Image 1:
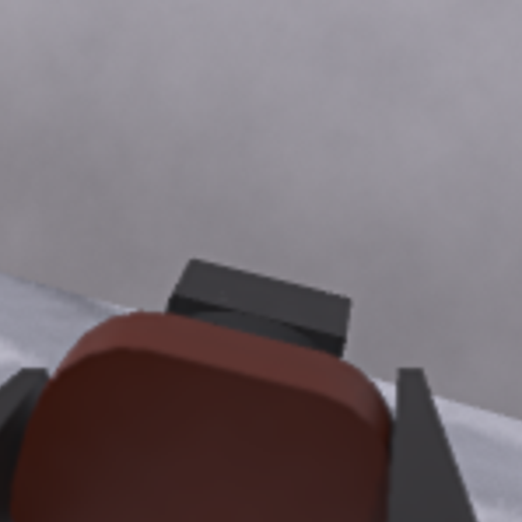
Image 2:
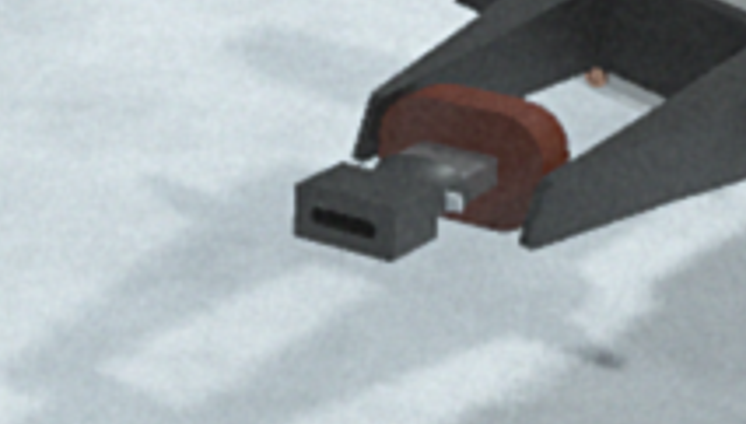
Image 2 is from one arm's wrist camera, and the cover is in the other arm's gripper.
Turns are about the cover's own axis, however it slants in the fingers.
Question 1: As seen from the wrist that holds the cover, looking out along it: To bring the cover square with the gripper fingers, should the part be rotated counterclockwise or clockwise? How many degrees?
14 degrees counterclockwise
